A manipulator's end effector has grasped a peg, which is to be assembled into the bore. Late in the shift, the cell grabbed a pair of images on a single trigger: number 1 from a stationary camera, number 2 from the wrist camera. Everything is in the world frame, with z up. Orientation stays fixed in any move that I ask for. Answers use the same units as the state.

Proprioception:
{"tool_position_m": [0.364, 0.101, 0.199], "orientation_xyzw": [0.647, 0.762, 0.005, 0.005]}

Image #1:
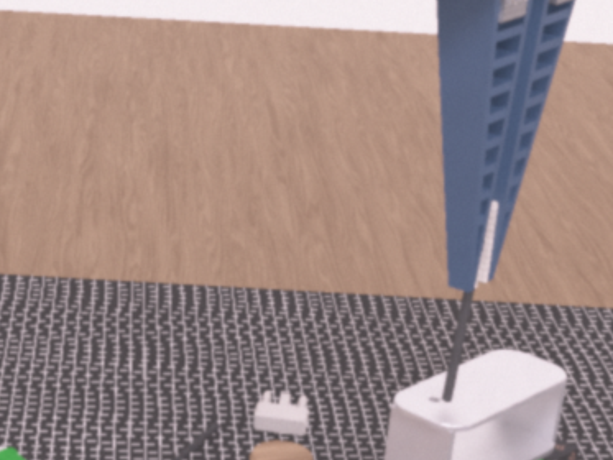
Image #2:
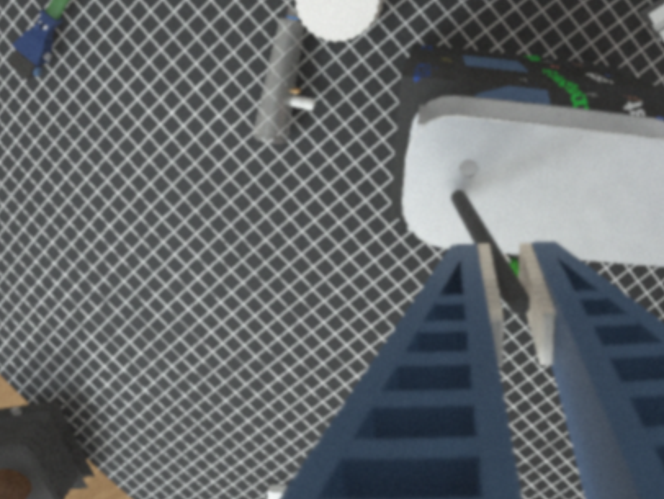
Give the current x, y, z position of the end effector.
[0.364, 0.101, 0.199]
